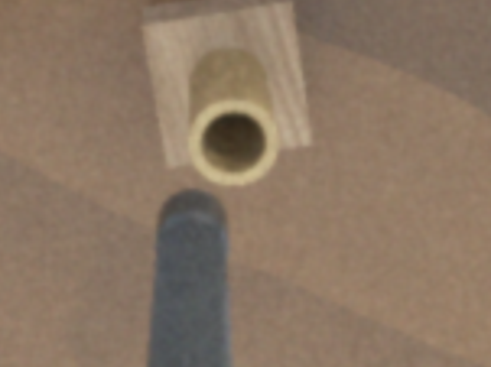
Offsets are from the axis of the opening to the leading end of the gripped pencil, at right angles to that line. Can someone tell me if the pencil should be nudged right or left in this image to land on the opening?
It should be nudged right.
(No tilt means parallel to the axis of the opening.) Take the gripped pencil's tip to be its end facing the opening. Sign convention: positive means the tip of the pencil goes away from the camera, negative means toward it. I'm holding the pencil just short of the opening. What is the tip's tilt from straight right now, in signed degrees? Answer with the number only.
2
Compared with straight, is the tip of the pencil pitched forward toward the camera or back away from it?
The tip is pitched back away from the camera.
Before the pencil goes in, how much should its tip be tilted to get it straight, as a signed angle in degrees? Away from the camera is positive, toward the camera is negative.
-2°
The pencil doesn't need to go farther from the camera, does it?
No, it doesn't.
